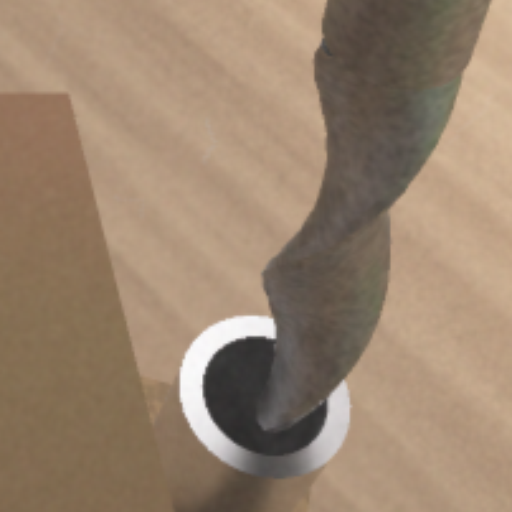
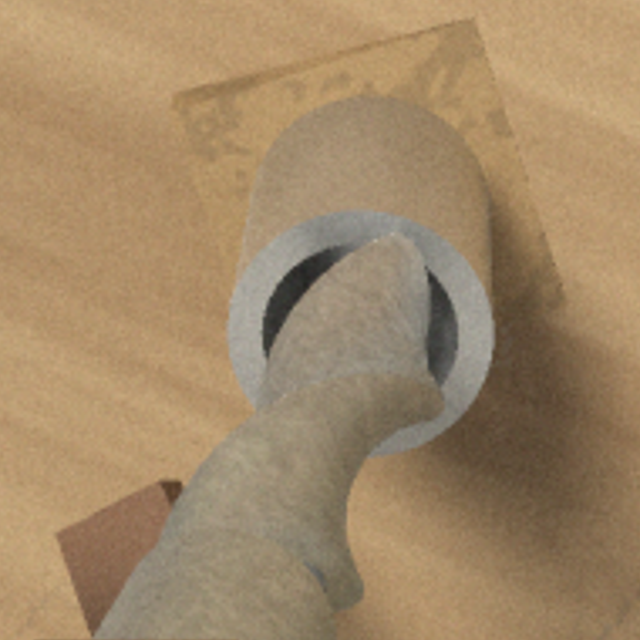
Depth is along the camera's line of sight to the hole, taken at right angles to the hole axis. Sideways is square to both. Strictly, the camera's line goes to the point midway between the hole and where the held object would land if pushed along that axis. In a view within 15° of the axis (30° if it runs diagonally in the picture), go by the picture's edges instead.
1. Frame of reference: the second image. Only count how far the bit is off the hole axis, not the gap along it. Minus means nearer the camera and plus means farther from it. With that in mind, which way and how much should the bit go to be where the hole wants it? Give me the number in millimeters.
+1.8 mm

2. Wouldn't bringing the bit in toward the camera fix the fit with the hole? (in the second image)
No

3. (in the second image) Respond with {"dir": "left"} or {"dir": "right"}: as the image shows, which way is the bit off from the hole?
{"dir": "right"}

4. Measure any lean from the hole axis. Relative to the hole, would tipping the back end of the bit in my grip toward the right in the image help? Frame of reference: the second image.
Yes

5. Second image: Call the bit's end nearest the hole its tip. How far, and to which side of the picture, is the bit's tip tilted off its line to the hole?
8.5° to the right

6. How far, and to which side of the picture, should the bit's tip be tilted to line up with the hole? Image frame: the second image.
8.5° to the left
